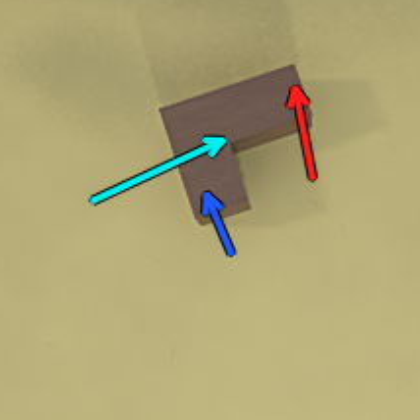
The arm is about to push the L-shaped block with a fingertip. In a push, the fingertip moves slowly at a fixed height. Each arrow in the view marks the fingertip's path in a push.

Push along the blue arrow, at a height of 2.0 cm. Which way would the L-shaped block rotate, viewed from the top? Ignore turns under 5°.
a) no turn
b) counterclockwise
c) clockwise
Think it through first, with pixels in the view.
The push goes from (231, 253) to (206, 195).
In the view, it goes mostly up.
The center of mass is at (230, 138).
The push's line passes left of the center of mass.
Pushing up, left of the center of mass, turns it clockwise.
Answer: c
